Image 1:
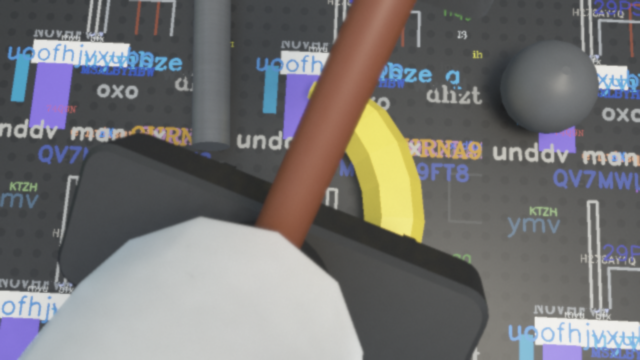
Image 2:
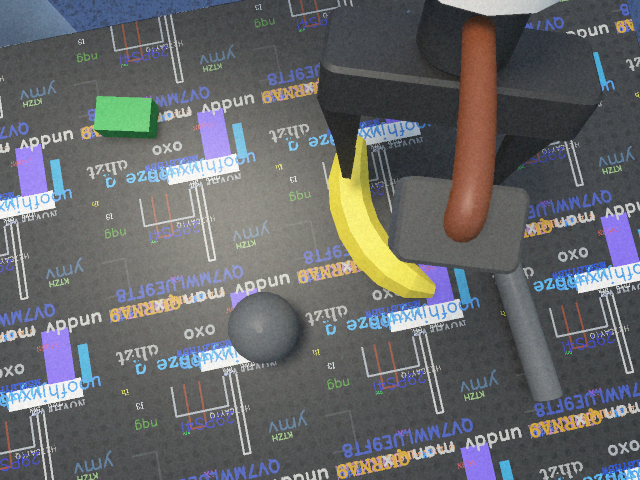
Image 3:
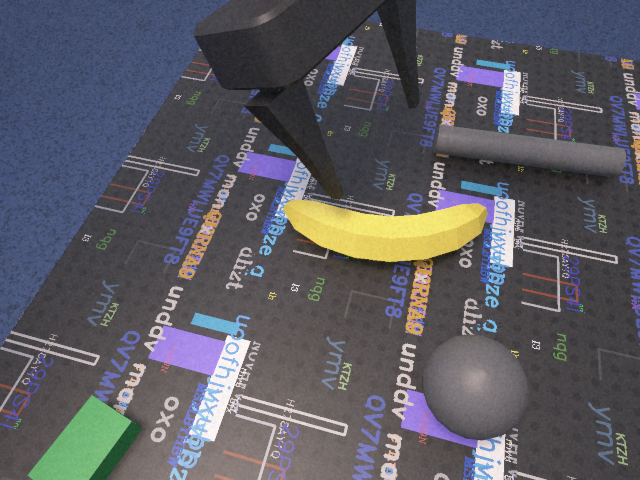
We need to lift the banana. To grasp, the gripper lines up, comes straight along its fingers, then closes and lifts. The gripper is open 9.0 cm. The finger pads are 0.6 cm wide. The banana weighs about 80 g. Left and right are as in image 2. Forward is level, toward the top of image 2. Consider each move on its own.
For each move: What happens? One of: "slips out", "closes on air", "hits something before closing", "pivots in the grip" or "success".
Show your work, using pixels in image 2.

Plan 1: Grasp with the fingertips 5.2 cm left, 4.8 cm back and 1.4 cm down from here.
Open fingertips: (279, 245) and (401, 261)
Their height above the table: 4.1 cm
Way in: clear.
Between the pads: nothing. They close 1.2 cm short of it.
Answer: closes on air

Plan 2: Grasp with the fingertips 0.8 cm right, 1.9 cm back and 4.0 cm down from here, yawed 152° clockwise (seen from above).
Open fingertips: (362, 239) and (468, 199)
Their height above the table: 1.4 cm
Way in: a finger hits the banana at (368, 248).
Answer: hits something before closing
